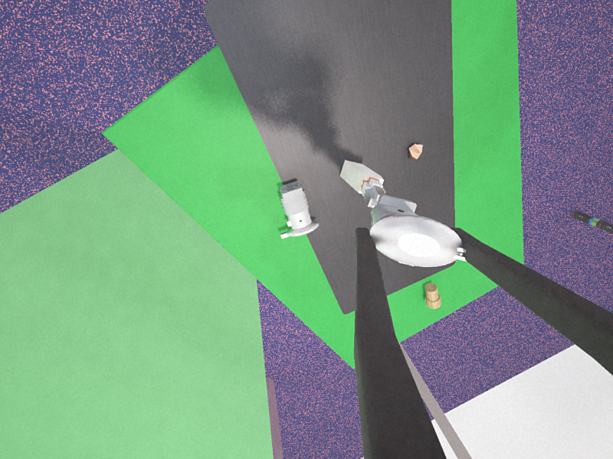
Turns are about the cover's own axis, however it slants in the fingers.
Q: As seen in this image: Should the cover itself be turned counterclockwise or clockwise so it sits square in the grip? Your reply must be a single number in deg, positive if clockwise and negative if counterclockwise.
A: -12
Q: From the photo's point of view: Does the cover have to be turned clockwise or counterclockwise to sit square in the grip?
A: counterclockwise
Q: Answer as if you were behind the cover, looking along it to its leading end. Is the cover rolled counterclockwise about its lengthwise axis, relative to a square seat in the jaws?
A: no
